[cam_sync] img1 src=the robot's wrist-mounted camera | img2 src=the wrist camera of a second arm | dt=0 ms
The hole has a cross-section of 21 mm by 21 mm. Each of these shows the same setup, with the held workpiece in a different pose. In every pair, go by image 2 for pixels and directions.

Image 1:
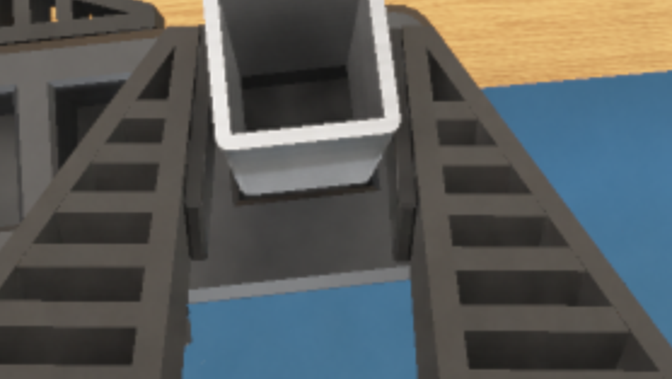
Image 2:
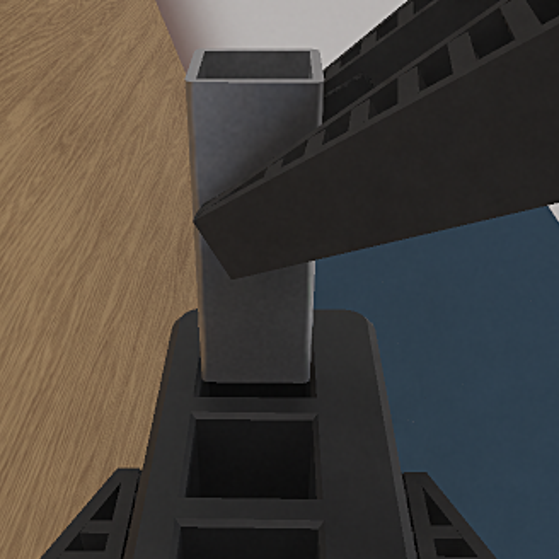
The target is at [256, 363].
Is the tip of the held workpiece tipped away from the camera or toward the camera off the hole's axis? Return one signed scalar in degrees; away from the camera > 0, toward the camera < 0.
0

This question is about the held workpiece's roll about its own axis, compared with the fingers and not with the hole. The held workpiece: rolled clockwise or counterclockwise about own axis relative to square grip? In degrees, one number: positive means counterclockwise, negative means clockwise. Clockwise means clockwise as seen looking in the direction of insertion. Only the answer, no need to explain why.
7

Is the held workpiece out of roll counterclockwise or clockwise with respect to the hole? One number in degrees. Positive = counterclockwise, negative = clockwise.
0

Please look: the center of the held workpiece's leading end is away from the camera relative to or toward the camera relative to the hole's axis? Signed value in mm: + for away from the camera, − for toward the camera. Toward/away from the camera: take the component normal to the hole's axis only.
0.1

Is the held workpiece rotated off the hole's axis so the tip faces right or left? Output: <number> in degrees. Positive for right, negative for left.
0

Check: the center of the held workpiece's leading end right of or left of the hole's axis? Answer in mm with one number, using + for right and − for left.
0.1

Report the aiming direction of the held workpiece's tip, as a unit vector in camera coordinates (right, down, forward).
[0.00, 0.77, 0.64]

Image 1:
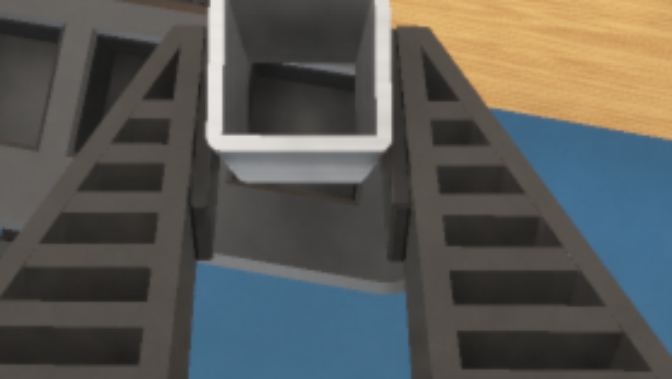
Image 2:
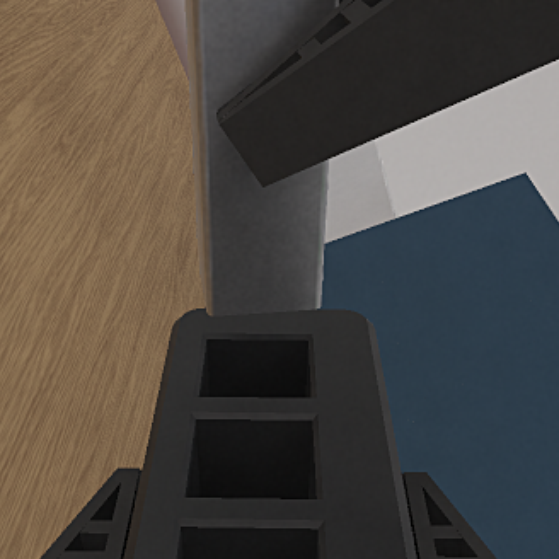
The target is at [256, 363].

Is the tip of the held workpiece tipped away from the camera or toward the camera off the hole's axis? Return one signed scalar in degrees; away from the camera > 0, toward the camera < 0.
0

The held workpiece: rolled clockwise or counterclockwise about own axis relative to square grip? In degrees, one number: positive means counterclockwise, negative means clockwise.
0

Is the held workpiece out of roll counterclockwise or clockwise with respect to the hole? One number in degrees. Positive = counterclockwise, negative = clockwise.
9

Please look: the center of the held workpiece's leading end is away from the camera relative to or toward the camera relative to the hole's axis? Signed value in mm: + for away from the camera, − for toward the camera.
-0.1

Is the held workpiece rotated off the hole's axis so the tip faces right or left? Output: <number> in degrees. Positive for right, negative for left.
0

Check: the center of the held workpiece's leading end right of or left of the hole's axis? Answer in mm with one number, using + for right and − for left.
0.3

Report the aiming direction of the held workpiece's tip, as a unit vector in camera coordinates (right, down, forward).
[0.00, 0.77, 0.64]

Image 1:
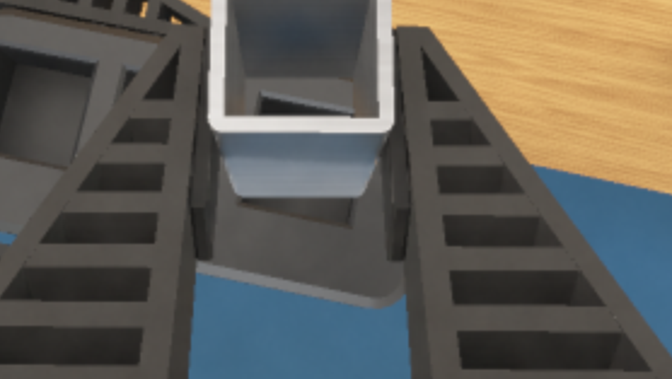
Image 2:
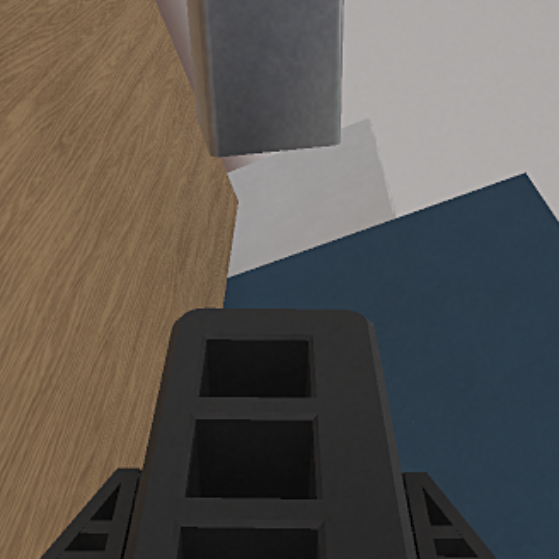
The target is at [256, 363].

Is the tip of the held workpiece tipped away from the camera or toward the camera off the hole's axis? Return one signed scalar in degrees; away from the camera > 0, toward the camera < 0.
0

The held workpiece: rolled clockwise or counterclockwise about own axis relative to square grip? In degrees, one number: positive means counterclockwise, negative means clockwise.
0

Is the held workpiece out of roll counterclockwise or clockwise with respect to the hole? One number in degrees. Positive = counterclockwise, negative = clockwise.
11

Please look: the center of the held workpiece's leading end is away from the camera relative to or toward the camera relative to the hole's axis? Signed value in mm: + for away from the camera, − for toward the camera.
-0.9

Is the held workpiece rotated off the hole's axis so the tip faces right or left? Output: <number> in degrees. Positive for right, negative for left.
2

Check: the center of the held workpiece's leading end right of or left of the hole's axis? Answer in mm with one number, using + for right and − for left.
1.6

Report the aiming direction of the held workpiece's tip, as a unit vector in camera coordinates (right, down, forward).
[0.04, 0.77, 0.64]

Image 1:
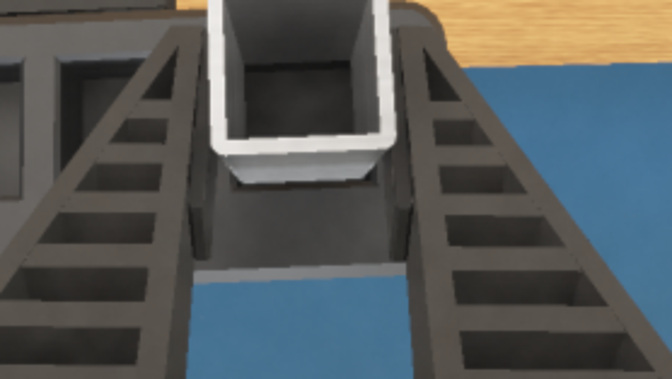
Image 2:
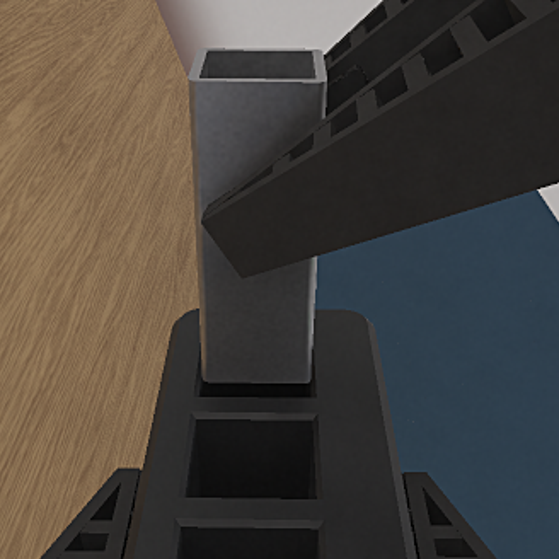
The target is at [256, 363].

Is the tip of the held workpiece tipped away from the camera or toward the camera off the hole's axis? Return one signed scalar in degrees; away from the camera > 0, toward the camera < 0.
0

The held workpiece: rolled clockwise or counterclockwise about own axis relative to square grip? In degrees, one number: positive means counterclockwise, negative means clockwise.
3

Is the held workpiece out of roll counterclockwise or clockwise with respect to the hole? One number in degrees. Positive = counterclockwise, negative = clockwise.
0

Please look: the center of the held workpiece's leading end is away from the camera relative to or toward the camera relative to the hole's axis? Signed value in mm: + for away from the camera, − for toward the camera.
-0.2

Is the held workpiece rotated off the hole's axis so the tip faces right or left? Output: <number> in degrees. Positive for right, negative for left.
0

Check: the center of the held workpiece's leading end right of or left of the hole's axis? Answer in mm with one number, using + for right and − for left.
0.2

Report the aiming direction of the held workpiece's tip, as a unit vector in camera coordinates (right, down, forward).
[-0.01, 0.77, 0.64]

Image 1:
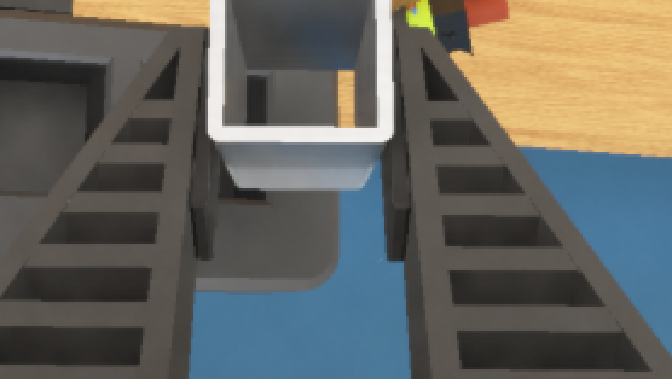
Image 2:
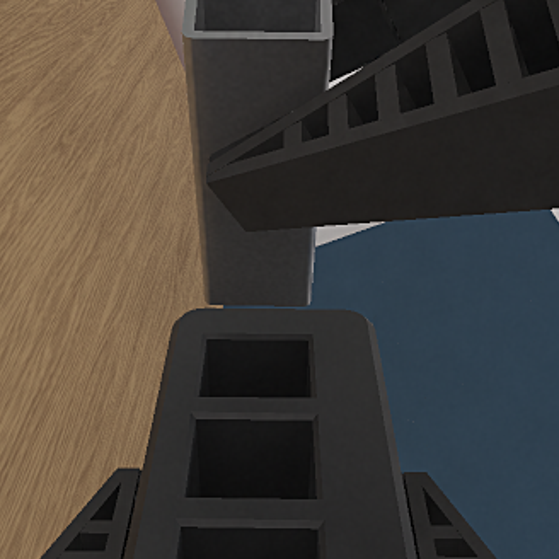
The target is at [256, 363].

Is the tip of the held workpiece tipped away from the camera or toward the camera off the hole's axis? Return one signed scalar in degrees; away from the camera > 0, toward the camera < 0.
19

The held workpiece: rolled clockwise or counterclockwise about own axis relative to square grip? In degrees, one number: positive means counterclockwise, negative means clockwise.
0

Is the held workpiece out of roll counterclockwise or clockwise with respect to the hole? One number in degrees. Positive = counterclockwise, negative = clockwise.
0

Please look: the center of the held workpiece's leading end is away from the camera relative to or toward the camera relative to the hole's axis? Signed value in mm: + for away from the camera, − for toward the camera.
10.8

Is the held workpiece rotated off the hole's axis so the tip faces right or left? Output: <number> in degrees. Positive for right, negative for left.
0

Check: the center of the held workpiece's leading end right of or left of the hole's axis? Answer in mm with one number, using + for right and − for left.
0.4

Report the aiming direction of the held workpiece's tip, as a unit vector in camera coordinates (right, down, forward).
[0.00, 0.51, 0.86]

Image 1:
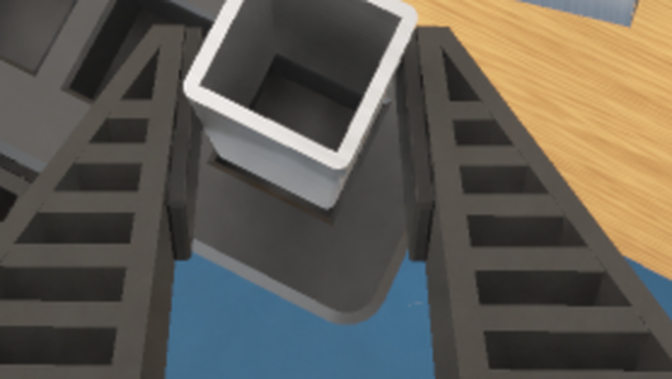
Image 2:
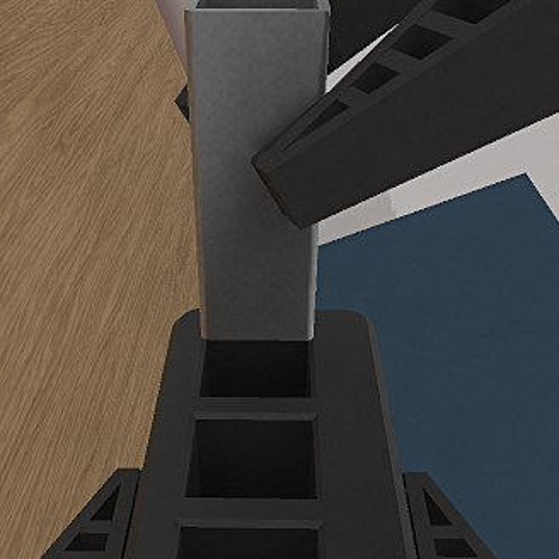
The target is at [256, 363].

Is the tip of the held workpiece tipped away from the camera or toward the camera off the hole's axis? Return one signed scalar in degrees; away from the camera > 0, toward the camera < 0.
0

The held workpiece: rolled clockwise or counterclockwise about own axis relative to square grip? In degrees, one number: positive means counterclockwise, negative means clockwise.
-26

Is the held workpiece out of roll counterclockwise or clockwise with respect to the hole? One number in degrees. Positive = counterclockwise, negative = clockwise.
0

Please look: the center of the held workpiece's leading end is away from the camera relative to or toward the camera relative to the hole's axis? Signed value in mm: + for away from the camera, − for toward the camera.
0.2

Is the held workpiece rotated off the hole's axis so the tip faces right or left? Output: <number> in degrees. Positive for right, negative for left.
0

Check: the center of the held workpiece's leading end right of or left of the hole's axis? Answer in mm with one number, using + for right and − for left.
0.4

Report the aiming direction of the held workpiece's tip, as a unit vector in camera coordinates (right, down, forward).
[0.00, 0.76, 0.64]
